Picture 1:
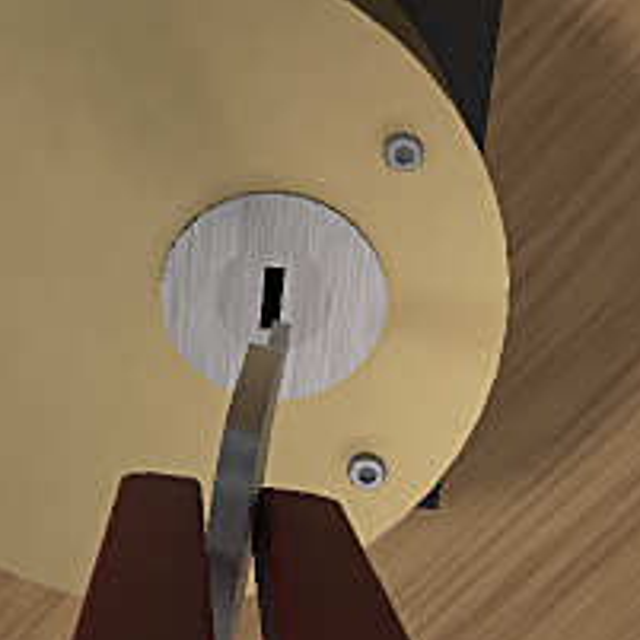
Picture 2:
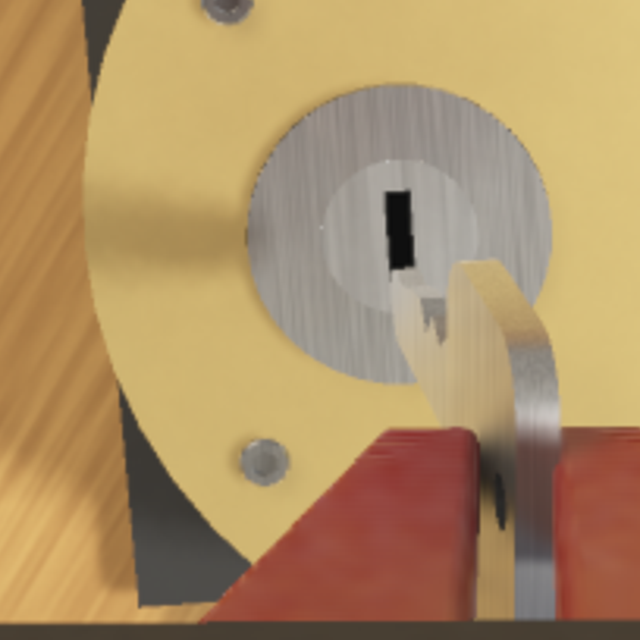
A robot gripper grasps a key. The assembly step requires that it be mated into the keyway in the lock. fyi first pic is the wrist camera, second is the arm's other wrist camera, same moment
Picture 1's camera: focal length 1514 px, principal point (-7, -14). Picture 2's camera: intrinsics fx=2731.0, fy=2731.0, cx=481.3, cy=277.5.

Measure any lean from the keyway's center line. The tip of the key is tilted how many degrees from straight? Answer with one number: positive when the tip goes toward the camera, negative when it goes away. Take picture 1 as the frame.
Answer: -7°
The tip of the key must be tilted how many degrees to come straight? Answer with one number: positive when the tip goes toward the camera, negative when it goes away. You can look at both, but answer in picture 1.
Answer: +7°
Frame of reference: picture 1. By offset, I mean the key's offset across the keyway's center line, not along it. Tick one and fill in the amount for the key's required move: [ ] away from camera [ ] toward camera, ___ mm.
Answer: Away from camera, 0.9 mm
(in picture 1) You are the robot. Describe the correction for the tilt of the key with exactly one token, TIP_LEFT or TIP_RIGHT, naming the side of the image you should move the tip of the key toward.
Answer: TIP_LEFT
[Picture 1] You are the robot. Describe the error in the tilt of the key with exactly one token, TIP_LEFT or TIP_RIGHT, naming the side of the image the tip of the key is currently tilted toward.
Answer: TIP_RIGHT
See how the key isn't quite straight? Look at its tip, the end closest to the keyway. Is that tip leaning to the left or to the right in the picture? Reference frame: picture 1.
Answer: Right
